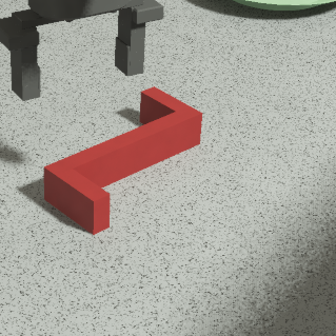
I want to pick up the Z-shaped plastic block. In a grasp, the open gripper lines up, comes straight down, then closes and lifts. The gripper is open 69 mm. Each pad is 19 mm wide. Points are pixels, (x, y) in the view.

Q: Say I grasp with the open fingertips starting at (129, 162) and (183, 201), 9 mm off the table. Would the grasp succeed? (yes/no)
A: no
